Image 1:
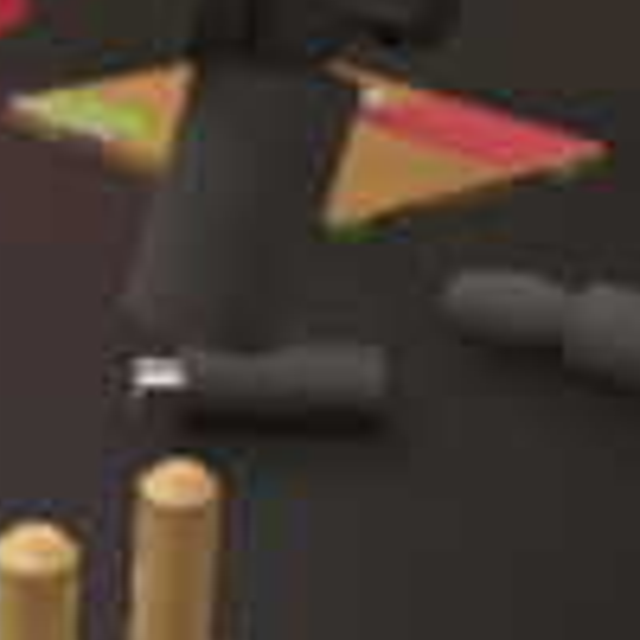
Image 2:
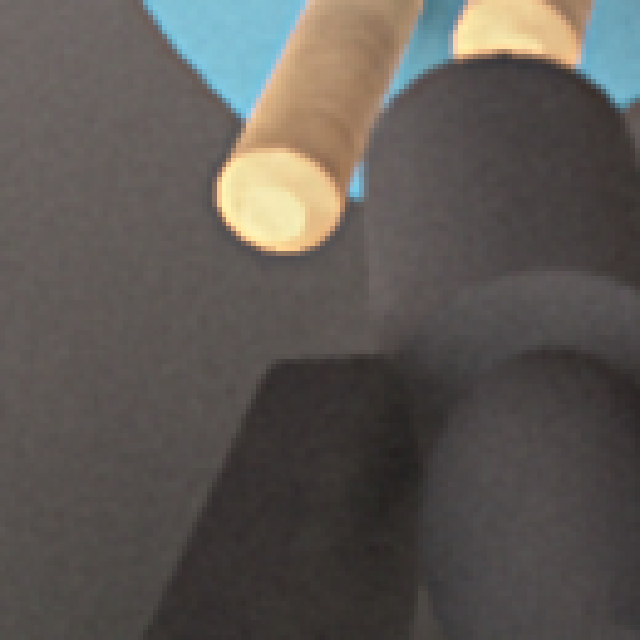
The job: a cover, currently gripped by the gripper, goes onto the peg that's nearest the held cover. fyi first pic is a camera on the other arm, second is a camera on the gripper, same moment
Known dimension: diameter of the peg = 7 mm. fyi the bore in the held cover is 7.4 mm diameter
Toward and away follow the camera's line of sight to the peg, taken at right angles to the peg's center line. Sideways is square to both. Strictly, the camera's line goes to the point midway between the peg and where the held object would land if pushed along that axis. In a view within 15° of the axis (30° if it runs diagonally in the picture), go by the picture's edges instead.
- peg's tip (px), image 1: [180, 470]
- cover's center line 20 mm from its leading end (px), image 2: [538, 371]
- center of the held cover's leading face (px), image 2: [500, 170]
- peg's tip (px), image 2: [512, 62]

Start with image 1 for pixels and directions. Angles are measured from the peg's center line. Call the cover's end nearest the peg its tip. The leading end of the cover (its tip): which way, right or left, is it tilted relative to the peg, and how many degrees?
Left, 12°

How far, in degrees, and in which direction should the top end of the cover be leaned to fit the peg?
12° to the left

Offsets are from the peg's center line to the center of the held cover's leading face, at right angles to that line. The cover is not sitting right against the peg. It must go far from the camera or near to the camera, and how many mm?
Near to the camera, by 0.9 mm.

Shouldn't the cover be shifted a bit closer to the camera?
Yes
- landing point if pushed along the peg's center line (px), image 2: [536, 53]
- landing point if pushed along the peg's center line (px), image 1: [194, 466]
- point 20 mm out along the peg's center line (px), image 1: [194, 259]

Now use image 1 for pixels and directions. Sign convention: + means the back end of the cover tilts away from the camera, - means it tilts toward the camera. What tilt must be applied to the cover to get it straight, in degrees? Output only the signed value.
-5
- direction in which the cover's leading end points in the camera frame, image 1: [-0.24, 0.90, 0.37]
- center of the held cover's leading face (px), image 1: [203, 325]
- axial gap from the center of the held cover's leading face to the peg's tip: 13.6 mm
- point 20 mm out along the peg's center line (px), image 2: [455, 242]
